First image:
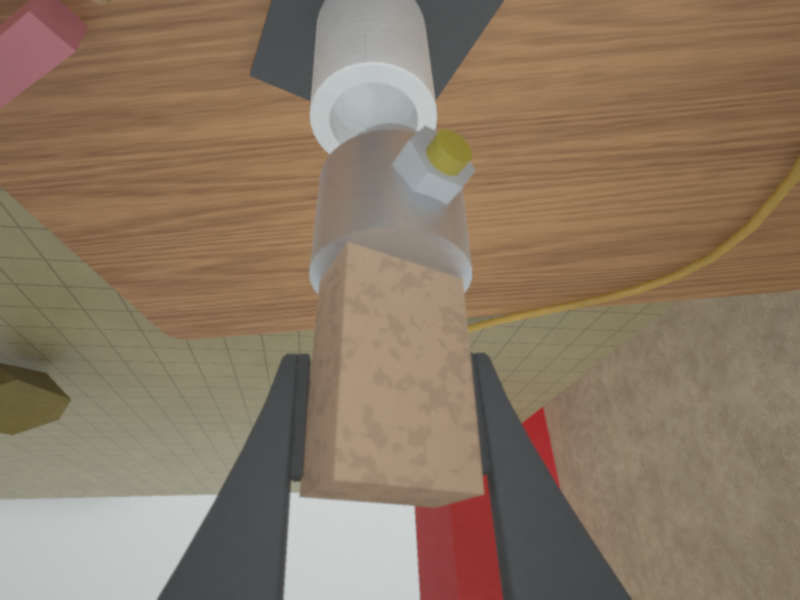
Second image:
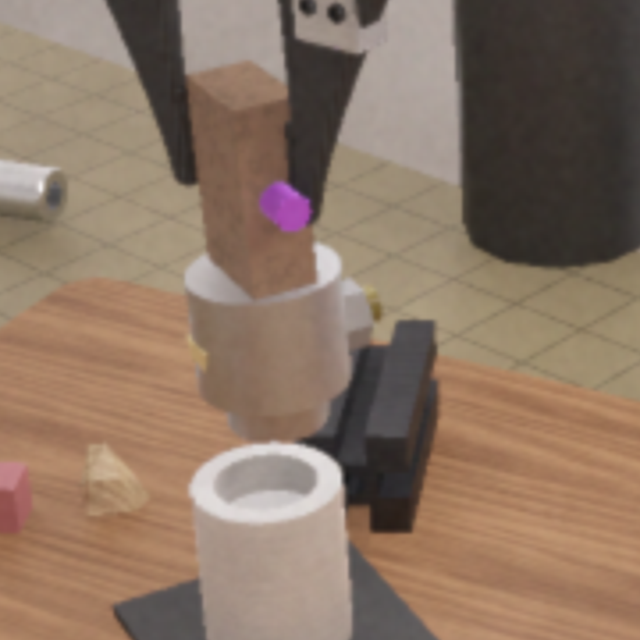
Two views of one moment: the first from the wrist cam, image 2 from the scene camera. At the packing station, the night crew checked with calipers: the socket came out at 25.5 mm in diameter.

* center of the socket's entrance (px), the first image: (374, 122)
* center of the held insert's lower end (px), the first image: (390, 159)
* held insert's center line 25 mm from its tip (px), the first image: (390, 232)
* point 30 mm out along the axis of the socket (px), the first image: (376, 200)
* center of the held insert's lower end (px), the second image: (278, 419)
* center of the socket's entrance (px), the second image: (265, 481)
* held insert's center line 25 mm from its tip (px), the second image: (268, 325)
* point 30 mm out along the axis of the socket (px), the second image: (255, 372)
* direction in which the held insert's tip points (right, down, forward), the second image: [0.08, 0.89, 0.45]
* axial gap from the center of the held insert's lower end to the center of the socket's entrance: 17.3 mm
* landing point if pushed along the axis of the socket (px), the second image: (284, 482)
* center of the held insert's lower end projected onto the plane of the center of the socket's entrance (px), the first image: (388, 116)

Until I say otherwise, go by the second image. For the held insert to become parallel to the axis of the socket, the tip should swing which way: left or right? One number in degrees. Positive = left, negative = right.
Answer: 1

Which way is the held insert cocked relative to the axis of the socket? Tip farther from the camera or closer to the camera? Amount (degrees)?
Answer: 2 degrees closer

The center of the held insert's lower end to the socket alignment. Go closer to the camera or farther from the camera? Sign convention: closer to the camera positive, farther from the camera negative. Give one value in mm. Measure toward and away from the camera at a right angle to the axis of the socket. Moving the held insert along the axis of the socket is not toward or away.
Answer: -1.3

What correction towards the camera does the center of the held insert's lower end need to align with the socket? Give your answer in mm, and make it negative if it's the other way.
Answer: -1.3

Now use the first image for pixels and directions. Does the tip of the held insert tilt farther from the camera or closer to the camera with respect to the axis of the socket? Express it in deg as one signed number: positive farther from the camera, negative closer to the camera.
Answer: 1

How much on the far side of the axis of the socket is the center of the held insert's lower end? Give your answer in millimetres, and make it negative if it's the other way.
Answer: -1.9

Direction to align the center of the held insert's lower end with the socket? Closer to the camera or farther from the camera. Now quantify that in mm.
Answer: 1.9 mm farther
